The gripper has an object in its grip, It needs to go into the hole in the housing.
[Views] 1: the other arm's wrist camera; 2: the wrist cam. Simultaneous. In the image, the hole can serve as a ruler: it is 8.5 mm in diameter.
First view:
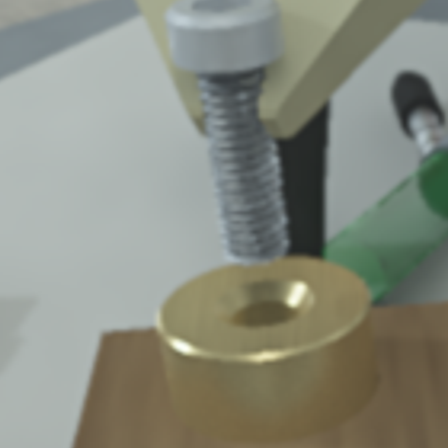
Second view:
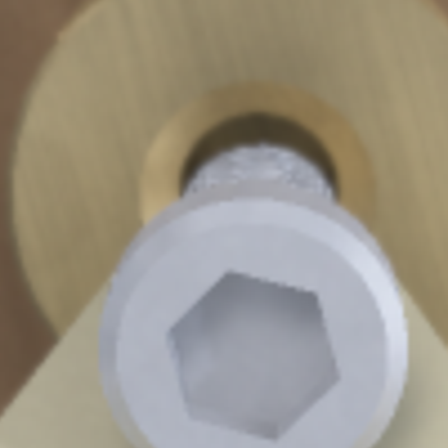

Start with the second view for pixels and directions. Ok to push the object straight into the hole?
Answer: Yes. It's lined up and straight, so push it straight in.
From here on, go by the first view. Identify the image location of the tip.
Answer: (256,252)
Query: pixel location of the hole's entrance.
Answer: (263,303)
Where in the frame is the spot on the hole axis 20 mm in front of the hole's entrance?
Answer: (241,148)
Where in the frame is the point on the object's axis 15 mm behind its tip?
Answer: (239,132)
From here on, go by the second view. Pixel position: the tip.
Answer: (258,222)
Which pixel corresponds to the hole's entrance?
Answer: (258,198)
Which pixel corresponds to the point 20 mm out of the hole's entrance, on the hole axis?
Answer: (257,275)
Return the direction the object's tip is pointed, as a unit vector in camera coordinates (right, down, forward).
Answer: [-0.01, -0.22, 0.98]
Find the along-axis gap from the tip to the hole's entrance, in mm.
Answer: 6.9 mm
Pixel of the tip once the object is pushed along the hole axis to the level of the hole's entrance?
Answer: (258,198)
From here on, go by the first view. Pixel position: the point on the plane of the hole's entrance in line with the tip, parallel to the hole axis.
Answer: (263,303)
